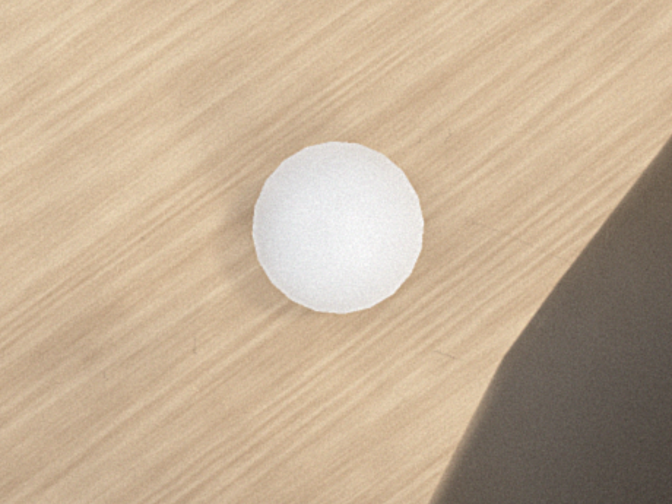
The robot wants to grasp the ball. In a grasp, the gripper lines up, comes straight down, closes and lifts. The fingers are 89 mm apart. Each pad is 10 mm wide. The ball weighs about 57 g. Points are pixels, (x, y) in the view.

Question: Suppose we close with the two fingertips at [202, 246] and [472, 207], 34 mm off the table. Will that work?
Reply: Yes
